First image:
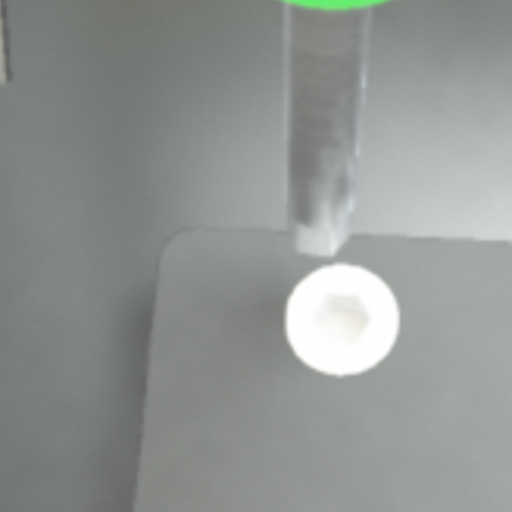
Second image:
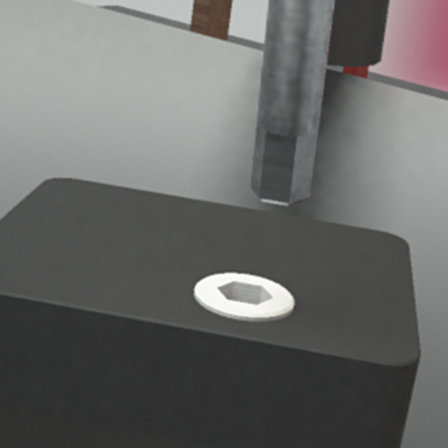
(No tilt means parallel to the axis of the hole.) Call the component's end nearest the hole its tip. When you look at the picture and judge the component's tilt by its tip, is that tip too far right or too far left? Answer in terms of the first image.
The tip is too far left.
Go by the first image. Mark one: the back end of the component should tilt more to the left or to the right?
left
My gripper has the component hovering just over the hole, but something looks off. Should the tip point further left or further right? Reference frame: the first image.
Further right.
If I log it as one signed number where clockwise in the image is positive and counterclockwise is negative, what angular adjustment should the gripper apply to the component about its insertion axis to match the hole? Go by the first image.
-7°
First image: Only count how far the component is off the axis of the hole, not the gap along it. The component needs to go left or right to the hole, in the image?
Right
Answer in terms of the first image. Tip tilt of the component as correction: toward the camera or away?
As correction, the tip should be tilted 4° away from the camera.
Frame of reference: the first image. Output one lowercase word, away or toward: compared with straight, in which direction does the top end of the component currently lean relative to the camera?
away
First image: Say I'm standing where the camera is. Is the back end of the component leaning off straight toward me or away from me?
Away
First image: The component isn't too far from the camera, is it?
Yes, it is.
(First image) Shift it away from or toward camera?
Toward
